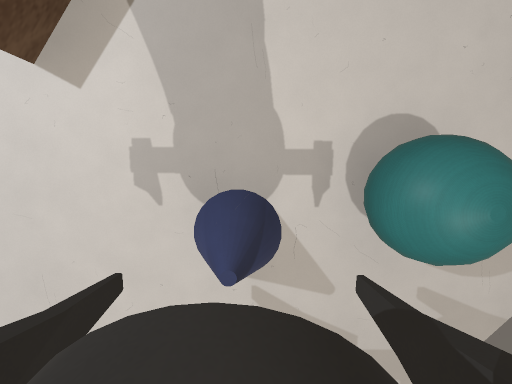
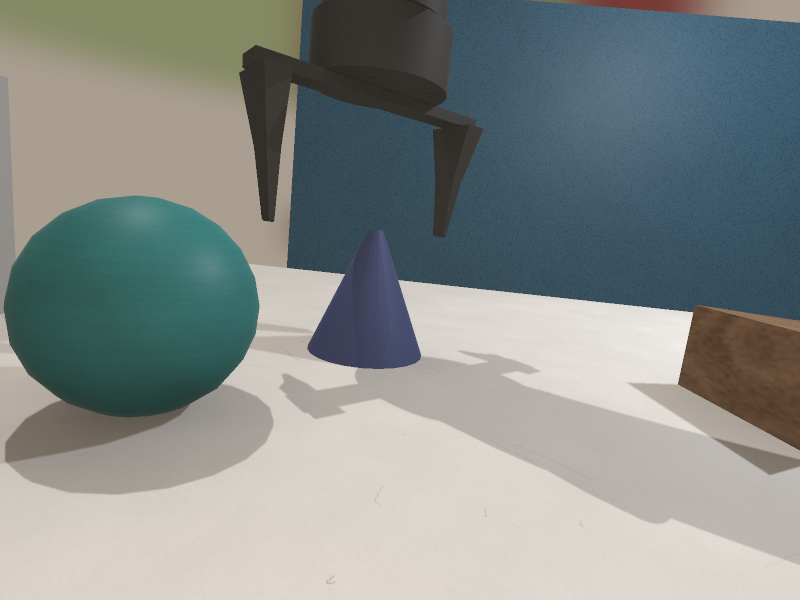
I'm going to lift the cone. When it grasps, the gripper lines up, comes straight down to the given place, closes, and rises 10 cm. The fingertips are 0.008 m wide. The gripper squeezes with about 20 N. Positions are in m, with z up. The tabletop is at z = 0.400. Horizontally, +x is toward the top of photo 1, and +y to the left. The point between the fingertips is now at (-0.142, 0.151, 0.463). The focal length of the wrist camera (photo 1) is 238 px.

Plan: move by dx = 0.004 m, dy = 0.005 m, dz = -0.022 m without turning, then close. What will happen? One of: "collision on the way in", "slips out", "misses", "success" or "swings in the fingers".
success

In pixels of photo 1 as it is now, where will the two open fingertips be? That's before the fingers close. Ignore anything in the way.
(135, 251) and (327, 253)

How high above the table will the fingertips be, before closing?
0.040 m

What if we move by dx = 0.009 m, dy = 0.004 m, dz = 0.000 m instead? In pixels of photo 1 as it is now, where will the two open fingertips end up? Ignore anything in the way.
(111, 259) and (348, 261)

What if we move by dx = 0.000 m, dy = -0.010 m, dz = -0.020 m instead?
(164, 260) and (358, 262)

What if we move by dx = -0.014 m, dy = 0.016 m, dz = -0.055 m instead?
(145, 258) and (295, 259)

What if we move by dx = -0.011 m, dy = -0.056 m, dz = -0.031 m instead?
(255, 271) and (430, 272)

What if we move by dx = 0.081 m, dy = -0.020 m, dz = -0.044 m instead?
(190, 105) and (366, 108)

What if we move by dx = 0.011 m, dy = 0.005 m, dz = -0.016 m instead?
(127, 243) and (332, 245)

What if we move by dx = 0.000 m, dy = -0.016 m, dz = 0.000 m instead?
(161, 281) and (393, 282)
